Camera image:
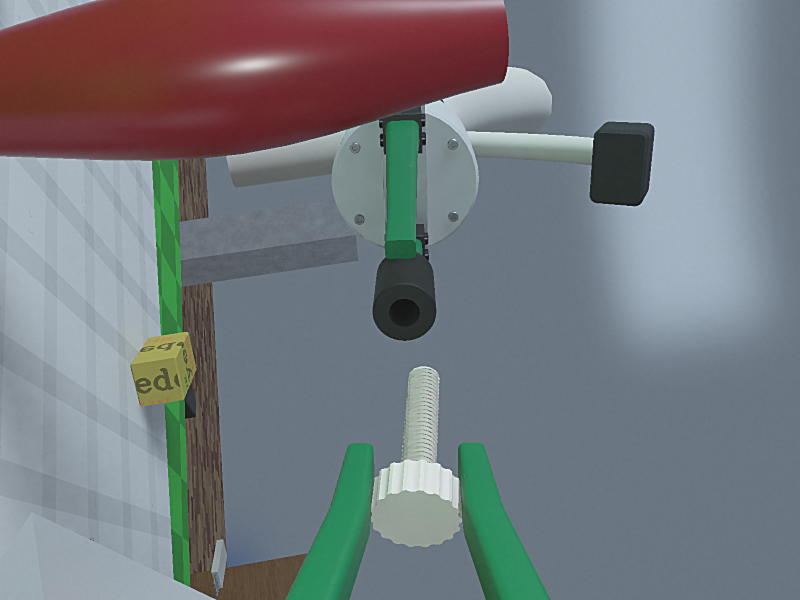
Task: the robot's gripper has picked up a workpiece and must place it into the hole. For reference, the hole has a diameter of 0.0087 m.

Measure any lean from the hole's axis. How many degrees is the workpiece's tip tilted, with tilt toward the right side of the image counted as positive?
3°

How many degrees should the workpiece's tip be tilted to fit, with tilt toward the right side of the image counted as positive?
-3°

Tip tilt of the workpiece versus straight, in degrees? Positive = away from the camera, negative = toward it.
-13°

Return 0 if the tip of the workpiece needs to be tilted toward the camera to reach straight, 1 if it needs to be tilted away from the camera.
1

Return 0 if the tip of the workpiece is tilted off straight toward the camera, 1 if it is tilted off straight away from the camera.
0

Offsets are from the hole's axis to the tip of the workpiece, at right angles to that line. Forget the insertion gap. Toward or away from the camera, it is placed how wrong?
Too far away from the camera

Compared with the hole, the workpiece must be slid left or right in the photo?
Left

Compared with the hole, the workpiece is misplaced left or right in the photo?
Right

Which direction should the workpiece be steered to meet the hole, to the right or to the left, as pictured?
It should be steered to the left.
